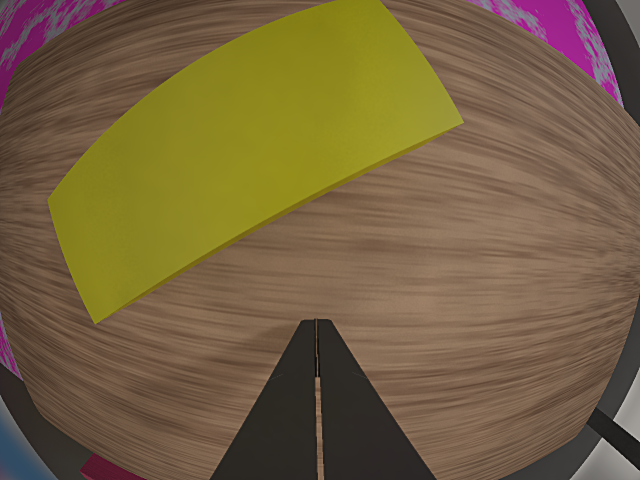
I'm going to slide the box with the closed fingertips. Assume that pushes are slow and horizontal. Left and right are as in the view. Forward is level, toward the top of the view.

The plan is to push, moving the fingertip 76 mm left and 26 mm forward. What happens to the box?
It slides, and turns clockwise by about 10° (seen from above).

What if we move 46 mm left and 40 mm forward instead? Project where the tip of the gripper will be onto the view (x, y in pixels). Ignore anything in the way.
[199, 223]

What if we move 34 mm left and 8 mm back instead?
[235, 338]

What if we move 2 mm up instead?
[316, 325]
